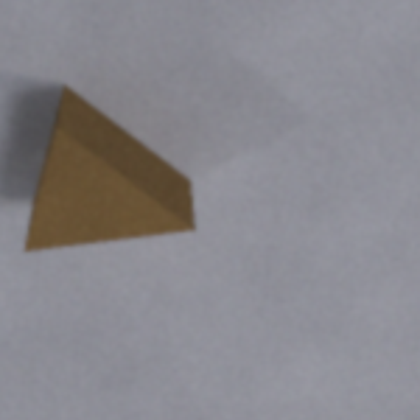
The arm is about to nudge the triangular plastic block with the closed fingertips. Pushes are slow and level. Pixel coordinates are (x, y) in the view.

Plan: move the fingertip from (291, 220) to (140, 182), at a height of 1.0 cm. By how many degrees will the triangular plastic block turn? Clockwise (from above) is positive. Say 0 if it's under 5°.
0
